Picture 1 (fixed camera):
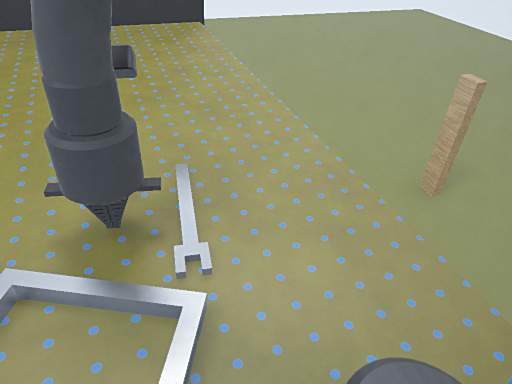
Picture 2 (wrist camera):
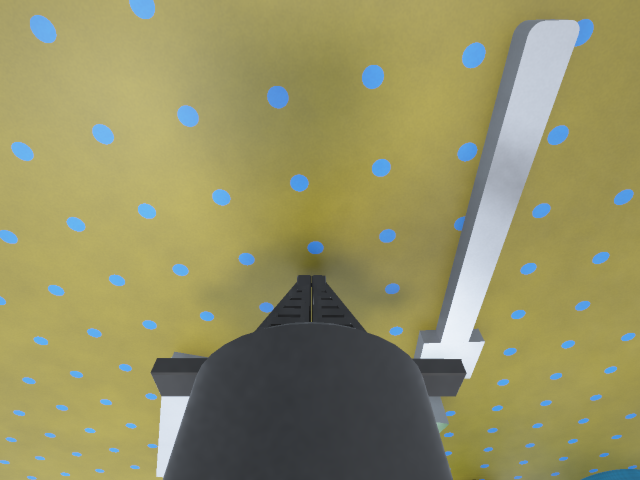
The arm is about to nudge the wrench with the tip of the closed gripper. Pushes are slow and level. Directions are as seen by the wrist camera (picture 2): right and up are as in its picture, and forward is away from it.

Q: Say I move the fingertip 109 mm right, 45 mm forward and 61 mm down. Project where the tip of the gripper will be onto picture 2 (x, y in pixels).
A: (502, 377)

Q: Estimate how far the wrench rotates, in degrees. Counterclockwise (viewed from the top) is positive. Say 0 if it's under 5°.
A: 35
